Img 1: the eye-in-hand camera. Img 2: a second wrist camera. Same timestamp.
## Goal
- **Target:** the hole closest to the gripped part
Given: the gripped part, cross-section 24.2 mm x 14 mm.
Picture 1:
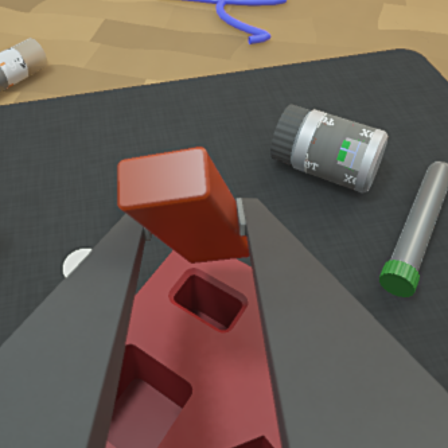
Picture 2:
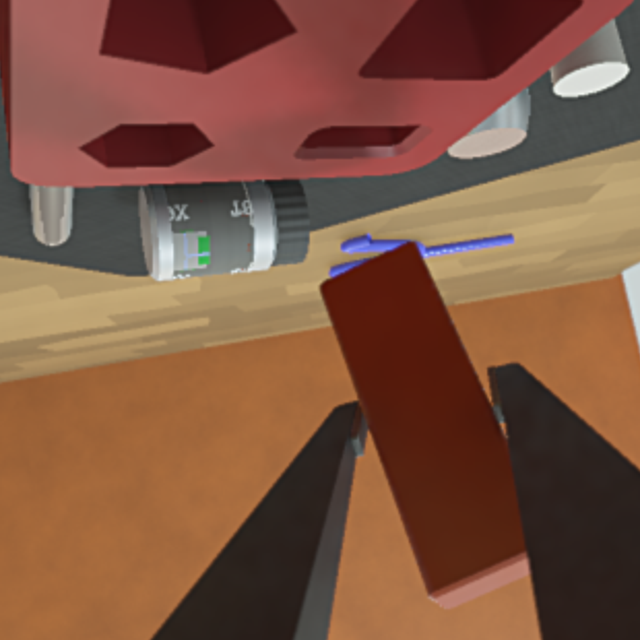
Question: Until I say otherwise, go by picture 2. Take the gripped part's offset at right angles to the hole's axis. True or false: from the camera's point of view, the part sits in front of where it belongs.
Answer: False

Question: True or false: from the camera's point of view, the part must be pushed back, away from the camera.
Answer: False

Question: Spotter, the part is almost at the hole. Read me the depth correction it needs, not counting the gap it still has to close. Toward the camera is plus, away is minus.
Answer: +7 mm

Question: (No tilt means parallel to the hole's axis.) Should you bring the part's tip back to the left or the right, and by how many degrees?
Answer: The right, 10°

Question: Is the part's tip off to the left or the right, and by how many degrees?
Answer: The left, 10°

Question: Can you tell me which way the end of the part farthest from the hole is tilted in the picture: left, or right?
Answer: Right

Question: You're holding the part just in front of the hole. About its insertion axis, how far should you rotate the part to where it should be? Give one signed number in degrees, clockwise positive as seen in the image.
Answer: +35°

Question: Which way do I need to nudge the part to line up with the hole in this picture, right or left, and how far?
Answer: Right, 3 mm

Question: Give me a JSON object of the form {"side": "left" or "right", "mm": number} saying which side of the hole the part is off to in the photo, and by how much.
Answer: {"side": "left", "mm": 3}

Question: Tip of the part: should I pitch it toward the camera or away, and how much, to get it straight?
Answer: Toward, 25°
